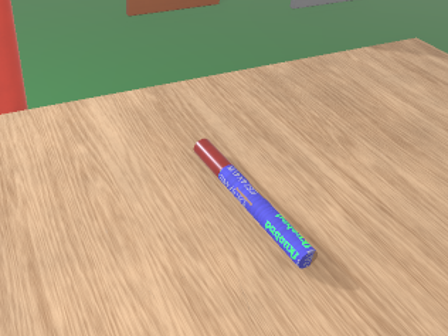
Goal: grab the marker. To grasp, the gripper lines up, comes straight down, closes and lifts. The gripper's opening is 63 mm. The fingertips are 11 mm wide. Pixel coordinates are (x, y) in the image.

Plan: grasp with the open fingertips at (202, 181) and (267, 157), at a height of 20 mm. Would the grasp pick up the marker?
No.
